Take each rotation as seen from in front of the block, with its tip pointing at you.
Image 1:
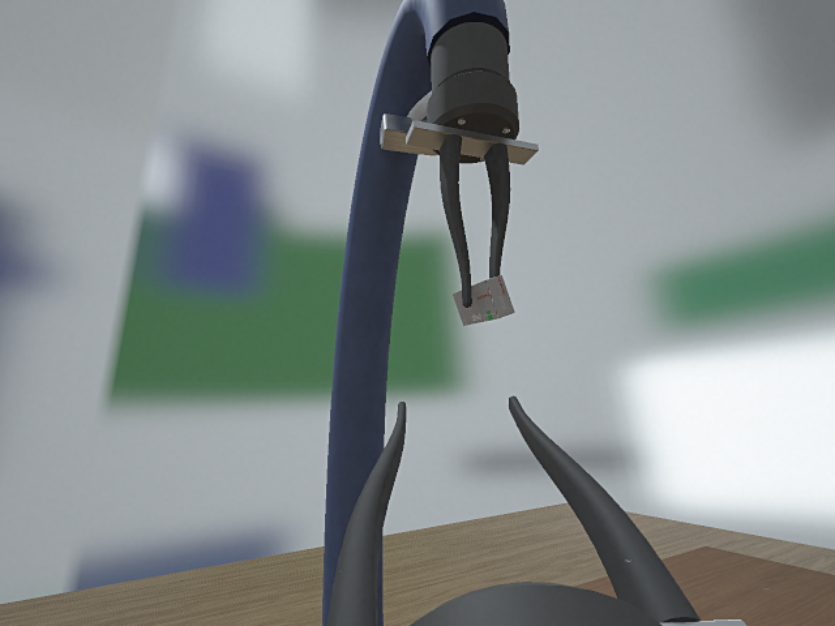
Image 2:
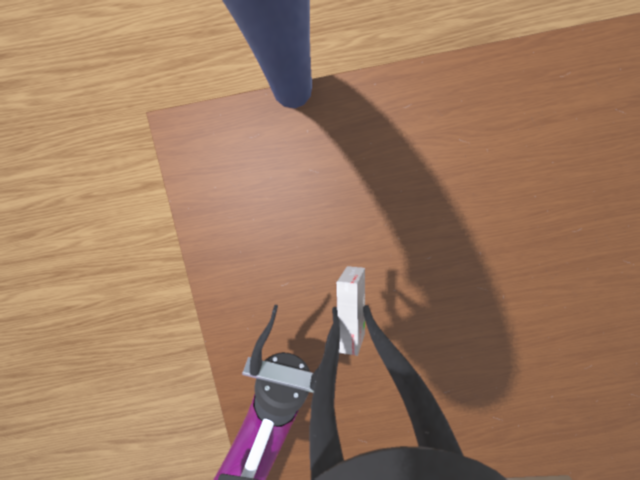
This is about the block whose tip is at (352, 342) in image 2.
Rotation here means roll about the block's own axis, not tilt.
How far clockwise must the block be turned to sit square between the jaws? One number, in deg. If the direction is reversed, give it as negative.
20
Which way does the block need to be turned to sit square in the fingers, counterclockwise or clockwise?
Clockwise
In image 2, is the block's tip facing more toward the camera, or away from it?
Away
